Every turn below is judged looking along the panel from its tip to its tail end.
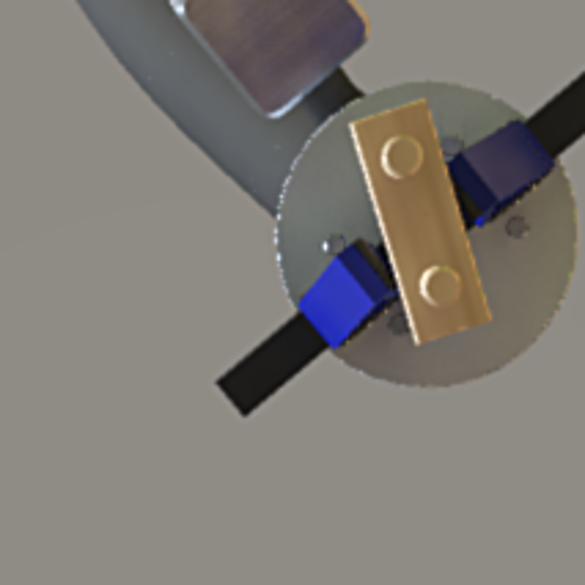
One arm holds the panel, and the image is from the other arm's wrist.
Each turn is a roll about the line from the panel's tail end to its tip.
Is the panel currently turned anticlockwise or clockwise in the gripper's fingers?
Clockwise
